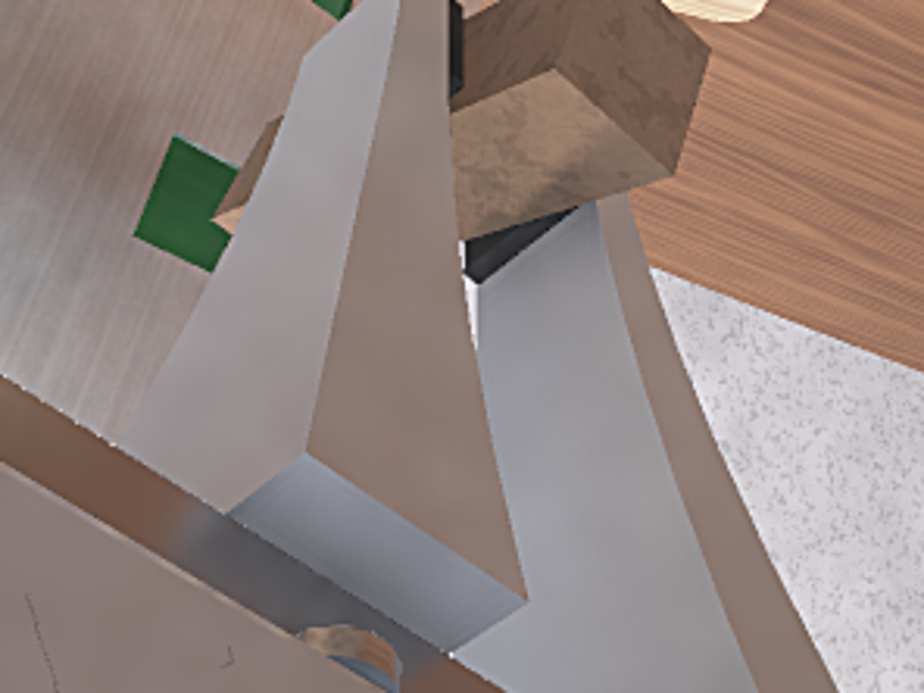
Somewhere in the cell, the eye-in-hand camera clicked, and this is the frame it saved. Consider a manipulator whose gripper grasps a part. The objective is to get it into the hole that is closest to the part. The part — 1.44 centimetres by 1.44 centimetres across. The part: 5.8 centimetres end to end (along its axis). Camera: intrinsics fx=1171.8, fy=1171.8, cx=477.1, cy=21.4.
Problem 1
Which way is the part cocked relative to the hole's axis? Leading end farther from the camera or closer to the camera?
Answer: farther
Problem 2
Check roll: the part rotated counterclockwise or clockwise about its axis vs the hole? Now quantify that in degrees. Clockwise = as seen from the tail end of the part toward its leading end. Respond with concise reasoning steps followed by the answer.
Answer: Across its leading end, its midline runs from [240, 169] to [332, 238]
Matched to the hole, that would run from [235, 181] to [336, 226]
So it's rolled about 13° clockwise
Answer: clockwise, 13°
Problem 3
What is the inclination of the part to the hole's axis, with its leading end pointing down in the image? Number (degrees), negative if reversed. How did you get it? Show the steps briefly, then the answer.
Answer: Leading end at [287, 204]
50 mm back along its center line: [572, 85]
If it were straight, that would be at [629, 182]
The difference has a component of 99.0 px up in the image
At about 11.18 px/mm, that's 99.0 / 11.18 = 8.9 mm
Its tail end leans asin(8.9 / 50) = 10° that way, so its leading end points down in the image
Answer: 10
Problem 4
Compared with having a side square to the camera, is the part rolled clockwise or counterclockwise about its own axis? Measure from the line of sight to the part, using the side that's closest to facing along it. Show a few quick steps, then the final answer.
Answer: Across its leading end, its midline runs from [240, 169] to [332, 238]
Square to the camera, that would run from [265, 148] to [309, 261]
So it's rolled about 35° counterclockwise
Answer: counterclockwise
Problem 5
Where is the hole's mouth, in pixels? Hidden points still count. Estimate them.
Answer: [199, 205]
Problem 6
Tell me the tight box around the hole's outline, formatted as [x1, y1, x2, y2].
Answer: [132, 130, 259, 279]
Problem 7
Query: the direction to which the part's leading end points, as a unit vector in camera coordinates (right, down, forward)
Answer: [-0.62, 0.32, 0.71]
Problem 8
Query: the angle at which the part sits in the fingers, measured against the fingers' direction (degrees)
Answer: 61°
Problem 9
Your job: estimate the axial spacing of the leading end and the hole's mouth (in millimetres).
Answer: 20.1 mm
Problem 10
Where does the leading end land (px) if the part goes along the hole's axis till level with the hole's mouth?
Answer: [192, 210]
